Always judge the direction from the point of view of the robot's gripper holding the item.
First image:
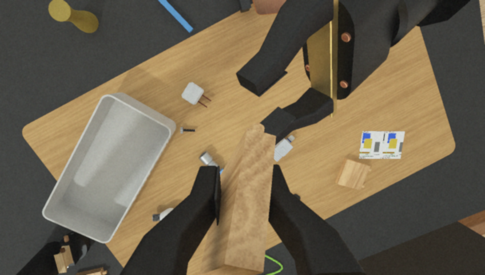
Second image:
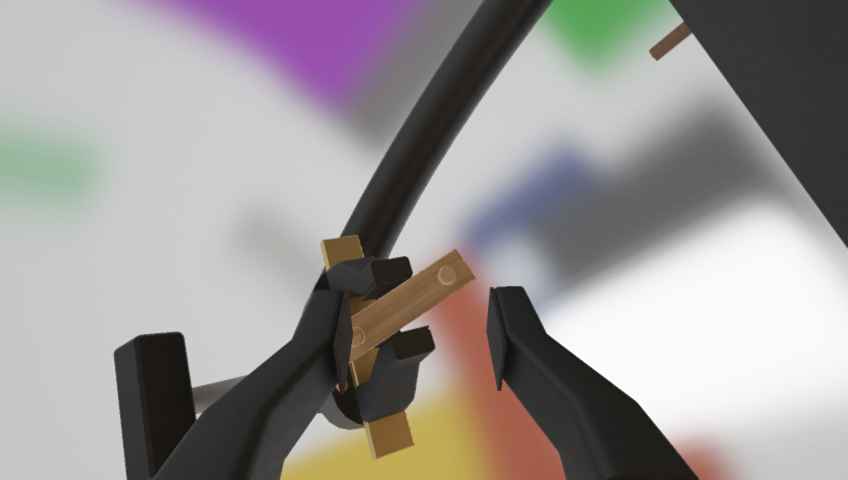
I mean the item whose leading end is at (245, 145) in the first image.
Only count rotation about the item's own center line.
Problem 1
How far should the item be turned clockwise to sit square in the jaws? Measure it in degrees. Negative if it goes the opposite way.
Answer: -17
